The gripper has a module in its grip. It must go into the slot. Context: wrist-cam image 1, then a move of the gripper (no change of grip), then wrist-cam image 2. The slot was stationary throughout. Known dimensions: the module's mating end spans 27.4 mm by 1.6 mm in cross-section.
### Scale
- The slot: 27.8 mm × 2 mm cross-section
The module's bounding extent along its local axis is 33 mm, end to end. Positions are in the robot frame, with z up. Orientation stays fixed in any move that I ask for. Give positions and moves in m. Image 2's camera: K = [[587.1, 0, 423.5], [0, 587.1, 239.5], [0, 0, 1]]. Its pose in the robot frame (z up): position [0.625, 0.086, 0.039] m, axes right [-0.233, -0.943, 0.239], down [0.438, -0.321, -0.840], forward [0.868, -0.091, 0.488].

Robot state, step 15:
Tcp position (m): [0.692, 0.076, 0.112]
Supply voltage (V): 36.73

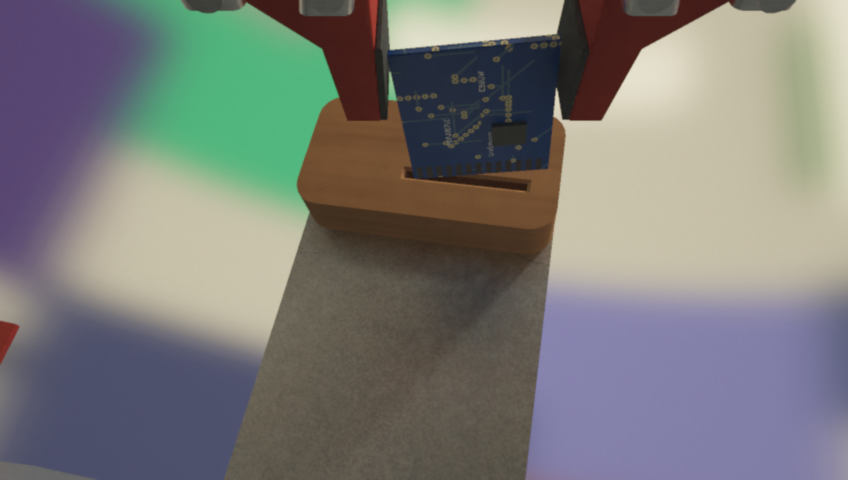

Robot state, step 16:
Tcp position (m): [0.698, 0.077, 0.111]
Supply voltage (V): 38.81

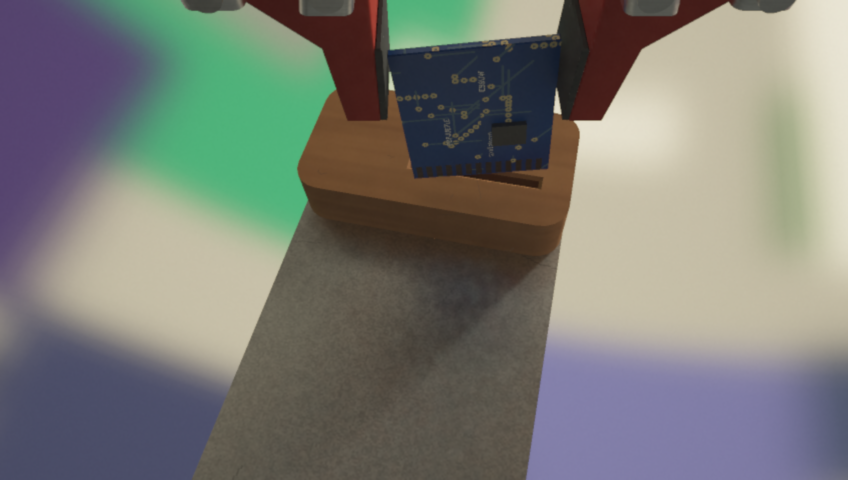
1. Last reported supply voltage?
38.81 V
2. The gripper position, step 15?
[0.692, 0.076, 0.112]
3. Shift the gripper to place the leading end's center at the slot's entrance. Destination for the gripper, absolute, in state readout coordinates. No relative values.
[0.702, 0.077, 0.114]
